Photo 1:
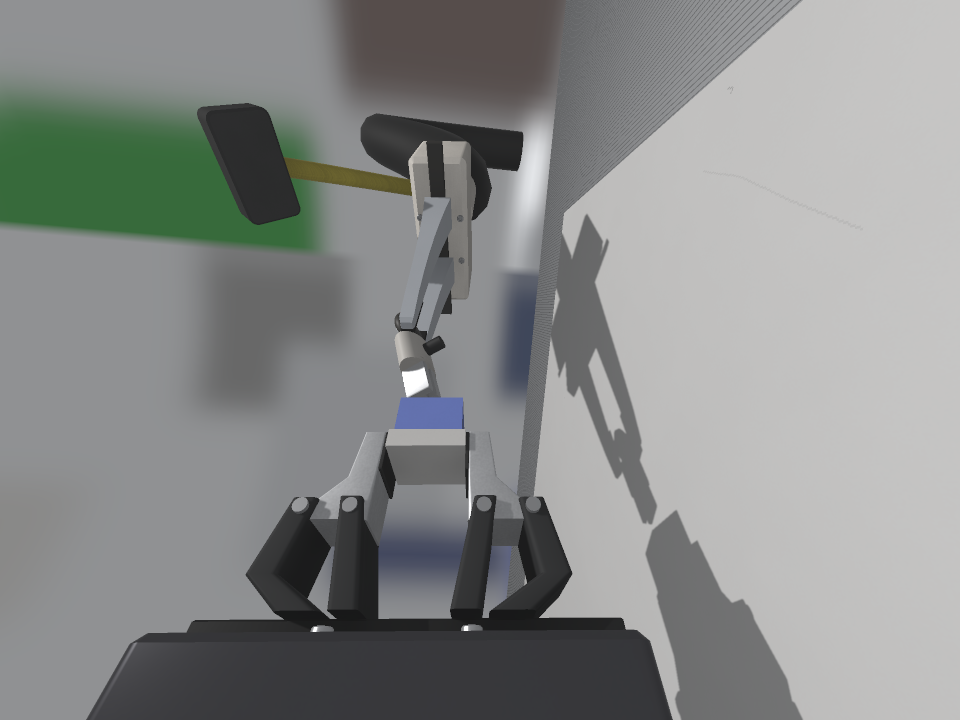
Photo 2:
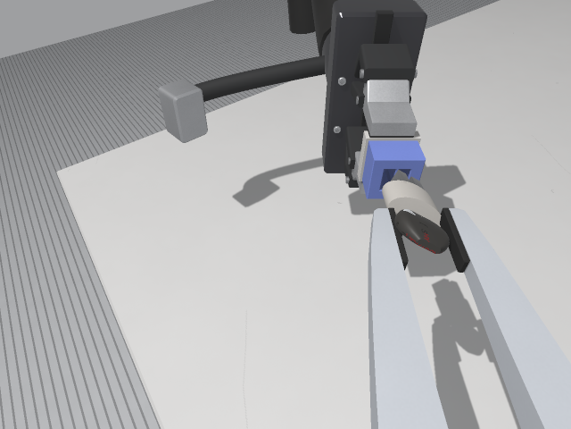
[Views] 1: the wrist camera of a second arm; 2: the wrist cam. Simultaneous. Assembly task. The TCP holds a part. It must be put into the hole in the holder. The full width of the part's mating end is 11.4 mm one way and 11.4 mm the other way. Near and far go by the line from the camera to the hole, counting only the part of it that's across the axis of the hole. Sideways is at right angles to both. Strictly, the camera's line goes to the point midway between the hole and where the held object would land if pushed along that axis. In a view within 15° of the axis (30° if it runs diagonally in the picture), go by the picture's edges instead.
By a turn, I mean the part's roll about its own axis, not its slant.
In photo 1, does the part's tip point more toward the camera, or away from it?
Toward

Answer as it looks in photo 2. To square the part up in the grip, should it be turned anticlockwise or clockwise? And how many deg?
Anticlockwise, 26 deg

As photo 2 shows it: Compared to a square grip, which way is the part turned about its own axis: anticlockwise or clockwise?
Clockwise
